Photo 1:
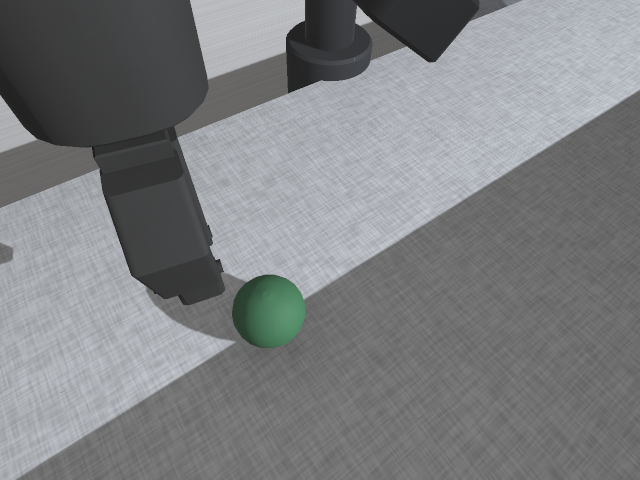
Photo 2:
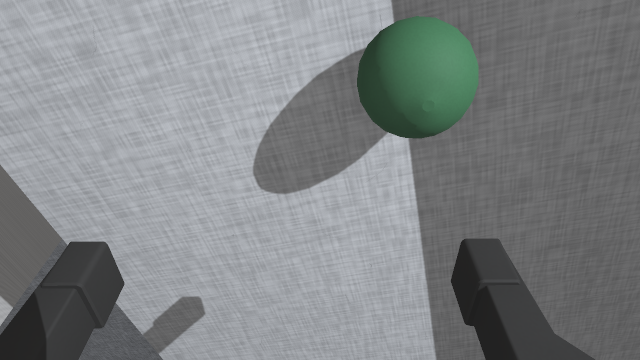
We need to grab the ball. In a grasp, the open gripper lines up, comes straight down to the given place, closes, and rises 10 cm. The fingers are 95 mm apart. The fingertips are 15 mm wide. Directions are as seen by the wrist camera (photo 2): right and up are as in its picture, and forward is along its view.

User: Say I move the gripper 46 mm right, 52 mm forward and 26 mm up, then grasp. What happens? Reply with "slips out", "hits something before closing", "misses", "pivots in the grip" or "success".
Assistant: misses

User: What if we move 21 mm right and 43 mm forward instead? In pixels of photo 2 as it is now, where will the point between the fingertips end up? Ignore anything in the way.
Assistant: (350, 240)

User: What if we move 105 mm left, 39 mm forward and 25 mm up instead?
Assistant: (13, 173)
